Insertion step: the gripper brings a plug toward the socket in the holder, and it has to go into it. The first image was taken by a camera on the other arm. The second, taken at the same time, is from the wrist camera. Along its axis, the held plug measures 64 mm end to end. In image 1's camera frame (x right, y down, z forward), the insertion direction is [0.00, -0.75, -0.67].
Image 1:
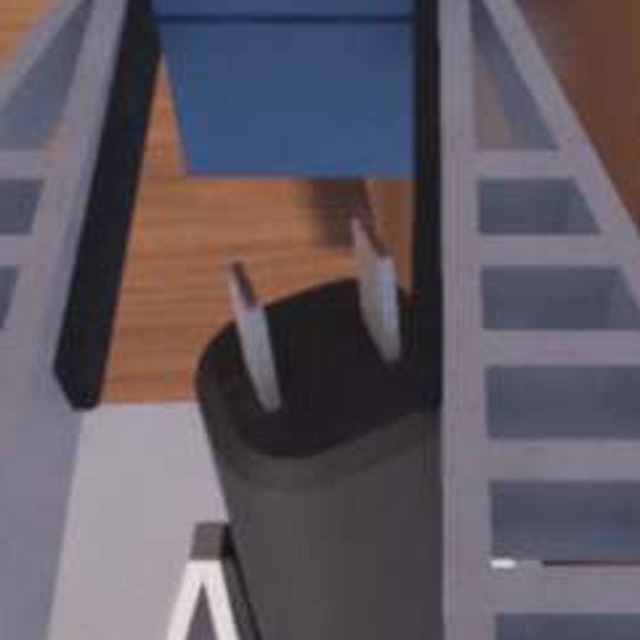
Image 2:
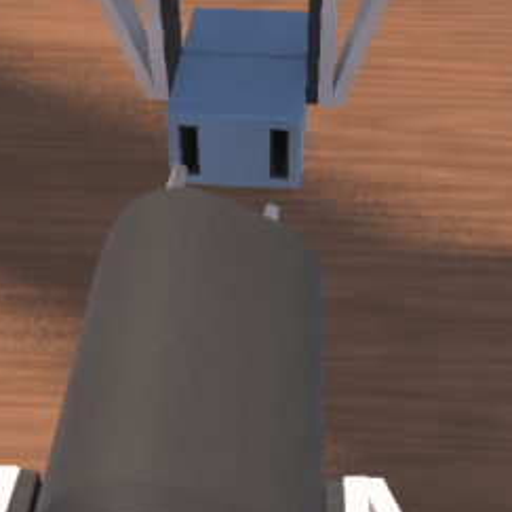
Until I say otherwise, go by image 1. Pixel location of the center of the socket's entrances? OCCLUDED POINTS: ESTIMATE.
(305, 132)
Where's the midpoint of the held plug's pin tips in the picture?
(308, 260)
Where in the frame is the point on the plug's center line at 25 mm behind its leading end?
(331, 414)
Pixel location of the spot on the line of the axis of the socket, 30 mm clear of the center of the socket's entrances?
(323, 336)
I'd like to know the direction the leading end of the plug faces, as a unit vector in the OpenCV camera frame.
[-0.04, -0.77, -0.64]
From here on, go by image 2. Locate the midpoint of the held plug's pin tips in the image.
(219, 204)
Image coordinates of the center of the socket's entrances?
(234, 152)
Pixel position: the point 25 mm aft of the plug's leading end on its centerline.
(204, 323)
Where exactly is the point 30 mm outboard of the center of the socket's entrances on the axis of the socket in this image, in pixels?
(211, 284)
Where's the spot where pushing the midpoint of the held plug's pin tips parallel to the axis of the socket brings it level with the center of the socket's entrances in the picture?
(230, 141)
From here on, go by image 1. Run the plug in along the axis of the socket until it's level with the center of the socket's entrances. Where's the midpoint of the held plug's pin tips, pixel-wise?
(297, 147)
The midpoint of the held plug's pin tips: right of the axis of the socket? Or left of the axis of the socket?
left
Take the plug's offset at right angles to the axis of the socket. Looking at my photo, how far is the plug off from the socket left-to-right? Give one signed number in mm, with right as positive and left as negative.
-0.7 mm
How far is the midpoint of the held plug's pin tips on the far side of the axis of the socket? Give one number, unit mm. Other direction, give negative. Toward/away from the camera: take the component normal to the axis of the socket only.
-1.6
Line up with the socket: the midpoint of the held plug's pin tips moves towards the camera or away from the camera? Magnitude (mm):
away, 1.6 mm
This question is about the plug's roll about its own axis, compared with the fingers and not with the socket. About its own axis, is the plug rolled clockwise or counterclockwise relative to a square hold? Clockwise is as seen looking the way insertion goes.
clockwise
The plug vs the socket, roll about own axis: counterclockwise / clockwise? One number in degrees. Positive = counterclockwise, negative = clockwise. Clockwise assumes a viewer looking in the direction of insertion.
-24.4
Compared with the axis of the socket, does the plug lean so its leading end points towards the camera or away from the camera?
away
